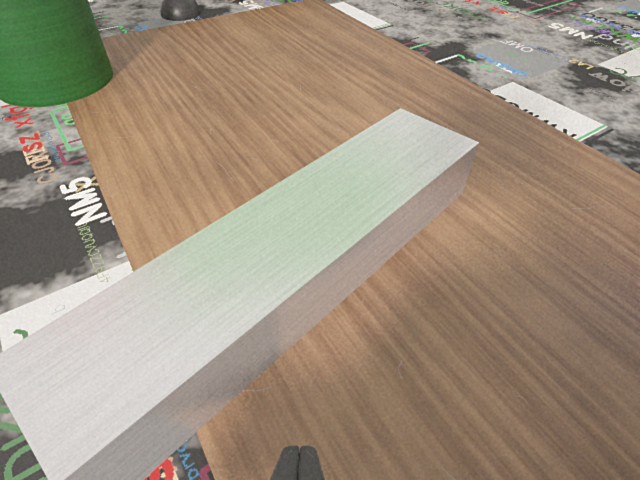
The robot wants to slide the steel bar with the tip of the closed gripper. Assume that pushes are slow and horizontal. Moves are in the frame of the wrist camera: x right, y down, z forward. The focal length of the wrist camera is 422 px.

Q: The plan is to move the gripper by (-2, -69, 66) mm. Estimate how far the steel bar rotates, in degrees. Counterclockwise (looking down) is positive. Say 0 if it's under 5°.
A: 0

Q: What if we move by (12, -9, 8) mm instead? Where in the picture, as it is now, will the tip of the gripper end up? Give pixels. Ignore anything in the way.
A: (344, 409)

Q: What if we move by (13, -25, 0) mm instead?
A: (350, 359)
